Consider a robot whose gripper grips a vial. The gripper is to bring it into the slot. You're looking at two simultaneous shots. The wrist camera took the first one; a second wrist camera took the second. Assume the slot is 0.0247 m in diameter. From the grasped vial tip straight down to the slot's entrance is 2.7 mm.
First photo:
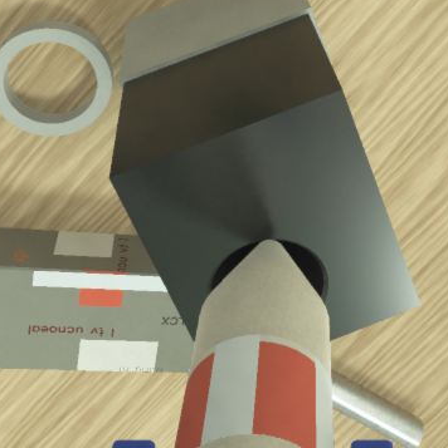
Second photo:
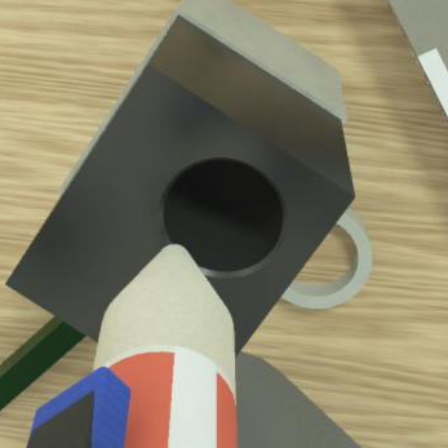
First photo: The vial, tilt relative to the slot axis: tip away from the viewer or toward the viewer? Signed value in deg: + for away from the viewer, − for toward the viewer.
2

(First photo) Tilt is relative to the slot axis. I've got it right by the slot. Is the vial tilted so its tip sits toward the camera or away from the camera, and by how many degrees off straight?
Tip away from the camera, 2°

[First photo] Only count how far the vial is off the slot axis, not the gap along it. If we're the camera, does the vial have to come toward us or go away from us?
away from us

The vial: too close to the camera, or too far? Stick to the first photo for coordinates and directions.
Too close
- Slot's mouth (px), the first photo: (268,290)
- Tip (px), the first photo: (269,251)
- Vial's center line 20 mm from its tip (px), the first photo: (264,320)
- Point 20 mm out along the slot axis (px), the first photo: (279,361)
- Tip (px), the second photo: (174,256)
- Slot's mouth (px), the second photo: (222,218)
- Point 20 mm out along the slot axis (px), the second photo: (213,272)
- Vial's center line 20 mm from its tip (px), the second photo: (168,328)
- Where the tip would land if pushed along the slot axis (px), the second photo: (176,249)
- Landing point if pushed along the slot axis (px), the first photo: (268,243)

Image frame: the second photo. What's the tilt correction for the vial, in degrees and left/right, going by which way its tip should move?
6° right

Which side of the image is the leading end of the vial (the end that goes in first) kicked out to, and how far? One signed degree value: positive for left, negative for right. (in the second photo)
6°
